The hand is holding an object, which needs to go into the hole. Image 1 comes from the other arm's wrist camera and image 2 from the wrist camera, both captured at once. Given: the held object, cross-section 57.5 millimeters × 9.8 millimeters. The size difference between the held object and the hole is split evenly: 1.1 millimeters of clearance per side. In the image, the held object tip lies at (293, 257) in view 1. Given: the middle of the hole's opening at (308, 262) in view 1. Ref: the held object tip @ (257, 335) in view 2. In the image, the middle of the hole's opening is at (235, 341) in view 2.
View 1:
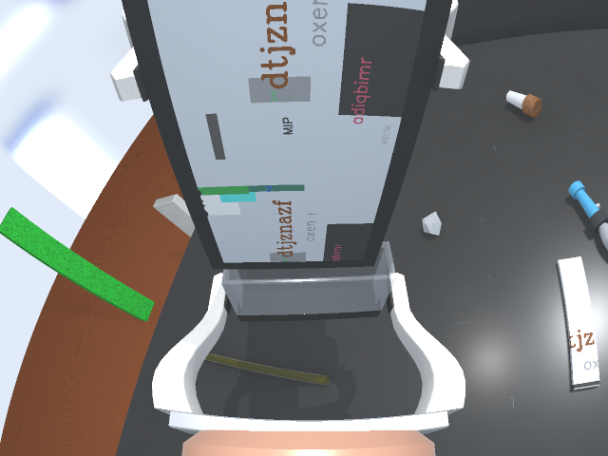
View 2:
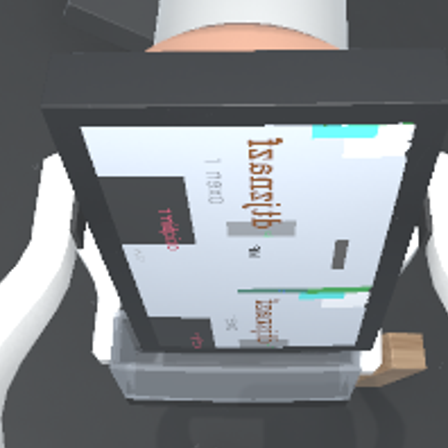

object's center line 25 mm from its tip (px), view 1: (291, 213)
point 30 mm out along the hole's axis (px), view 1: (308, 210)
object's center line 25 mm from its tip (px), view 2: (256, 298)
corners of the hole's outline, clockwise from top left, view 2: (122, 317), (349, 318), (352, 361), (118, 360)
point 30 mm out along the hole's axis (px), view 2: (233, 299)
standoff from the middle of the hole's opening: 4.5 mm
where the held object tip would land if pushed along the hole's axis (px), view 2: (257, 340)
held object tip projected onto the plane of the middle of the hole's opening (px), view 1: (293, 263)
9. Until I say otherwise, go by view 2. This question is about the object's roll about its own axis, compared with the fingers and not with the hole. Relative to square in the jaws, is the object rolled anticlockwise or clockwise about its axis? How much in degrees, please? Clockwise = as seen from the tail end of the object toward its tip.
0°
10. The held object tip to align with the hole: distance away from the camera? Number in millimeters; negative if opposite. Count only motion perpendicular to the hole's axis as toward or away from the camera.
-0.2
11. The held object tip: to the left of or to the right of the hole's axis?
right
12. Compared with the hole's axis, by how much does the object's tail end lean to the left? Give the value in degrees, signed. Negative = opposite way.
1
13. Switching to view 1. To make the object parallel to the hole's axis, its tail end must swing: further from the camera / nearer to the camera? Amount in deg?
0°
